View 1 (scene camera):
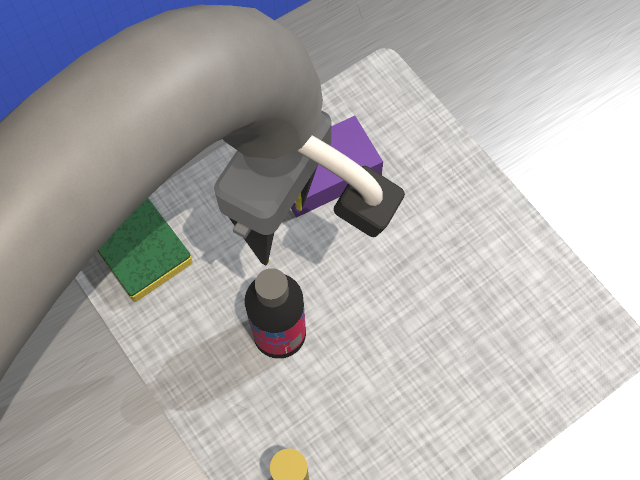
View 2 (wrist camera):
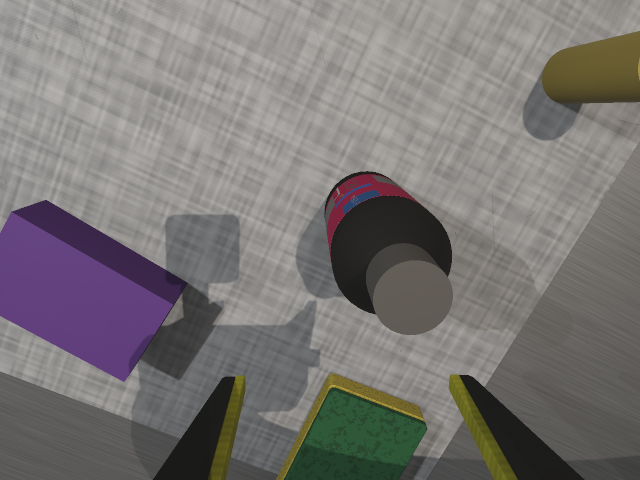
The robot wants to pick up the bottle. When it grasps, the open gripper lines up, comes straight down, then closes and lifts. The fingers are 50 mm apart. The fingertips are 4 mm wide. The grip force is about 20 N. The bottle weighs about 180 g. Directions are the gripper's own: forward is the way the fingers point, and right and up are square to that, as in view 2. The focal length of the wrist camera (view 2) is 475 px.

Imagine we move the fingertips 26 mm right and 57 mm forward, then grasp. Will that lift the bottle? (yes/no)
yes
